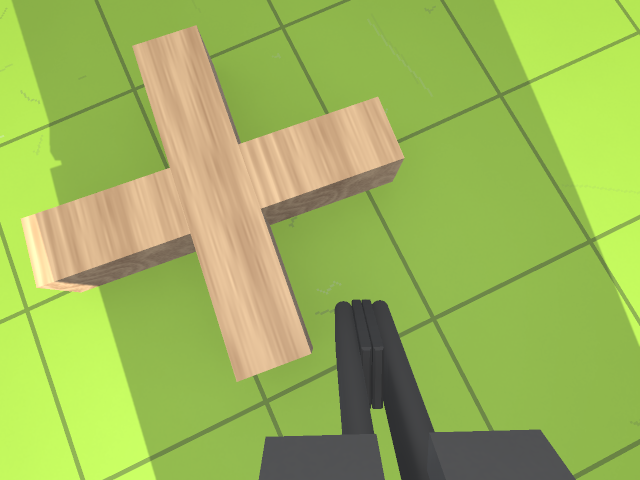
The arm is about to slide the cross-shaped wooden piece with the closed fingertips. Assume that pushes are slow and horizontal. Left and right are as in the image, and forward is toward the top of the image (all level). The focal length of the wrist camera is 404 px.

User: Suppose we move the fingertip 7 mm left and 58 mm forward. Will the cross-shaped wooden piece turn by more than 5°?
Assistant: Yes

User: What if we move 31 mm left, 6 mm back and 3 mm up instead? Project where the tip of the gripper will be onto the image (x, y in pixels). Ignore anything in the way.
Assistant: (239, 349)
